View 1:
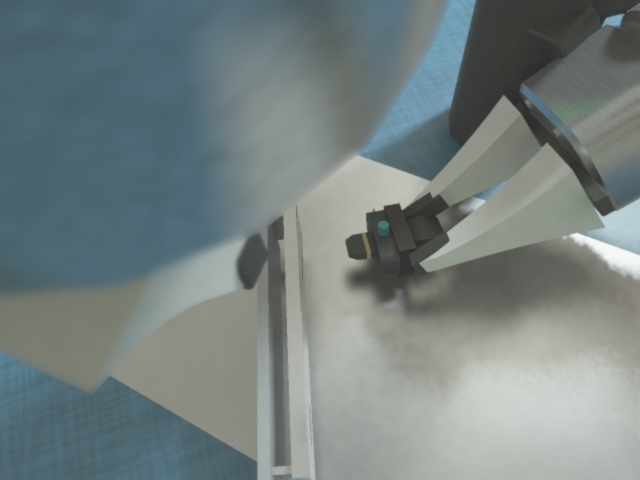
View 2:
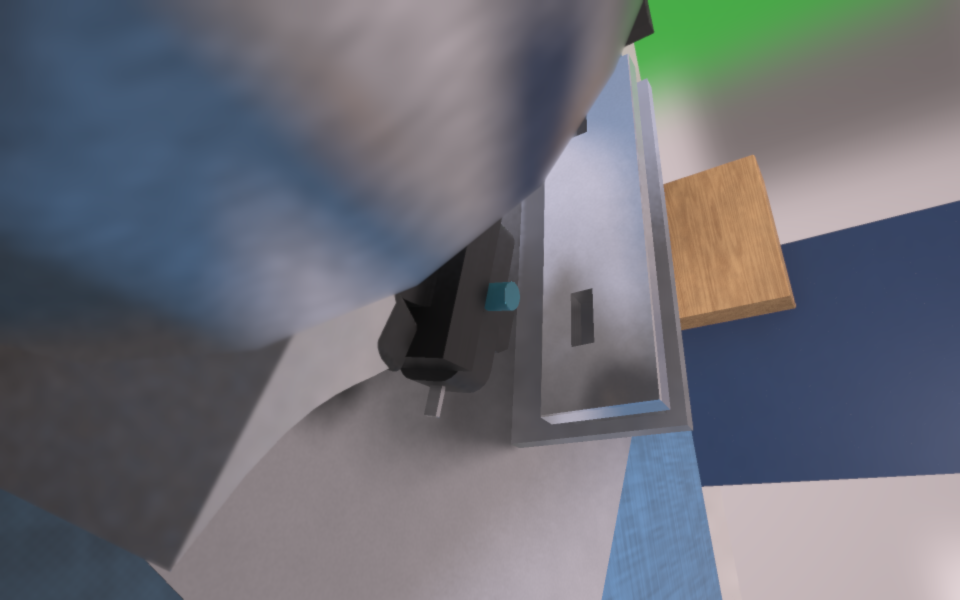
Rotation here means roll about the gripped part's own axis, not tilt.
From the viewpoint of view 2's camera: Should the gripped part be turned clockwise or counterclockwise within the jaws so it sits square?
clockwise
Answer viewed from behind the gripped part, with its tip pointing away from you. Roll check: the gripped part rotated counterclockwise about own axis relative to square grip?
yes
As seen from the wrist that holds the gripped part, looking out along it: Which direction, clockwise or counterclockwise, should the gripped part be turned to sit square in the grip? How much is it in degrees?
11° clockwise
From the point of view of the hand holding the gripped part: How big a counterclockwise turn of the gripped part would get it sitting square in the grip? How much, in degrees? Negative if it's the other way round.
-11
